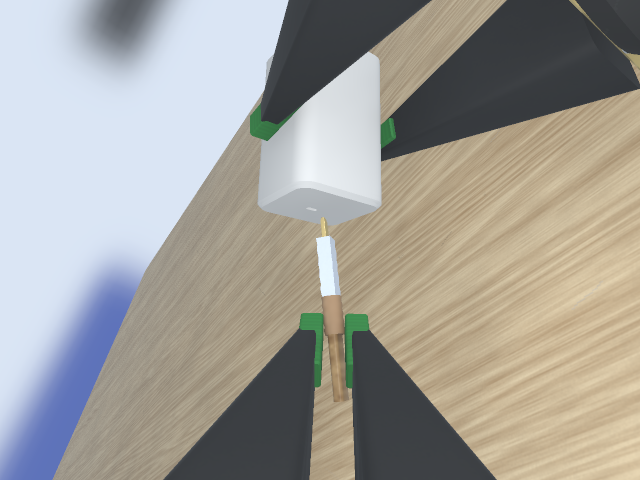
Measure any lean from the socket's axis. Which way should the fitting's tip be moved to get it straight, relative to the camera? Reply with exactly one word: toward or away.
toward
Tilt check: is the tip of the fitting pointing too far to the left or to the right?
left
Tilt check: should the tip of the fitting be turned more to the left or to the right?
right
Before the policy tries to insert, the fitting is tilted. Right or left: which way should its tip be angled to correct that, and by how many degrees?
Right, 7 degrees
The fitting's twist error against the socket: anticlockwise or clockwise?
The twist error is clockwise.
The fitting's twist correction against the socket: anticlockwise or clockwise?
The twist correction is anticlockwise.
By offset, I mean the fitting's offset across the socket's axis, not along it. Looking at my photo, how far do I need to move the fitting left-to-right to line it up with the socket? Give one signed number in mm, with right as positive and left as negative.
-3.8 mm
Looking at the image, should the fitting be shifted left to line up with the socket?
Yes
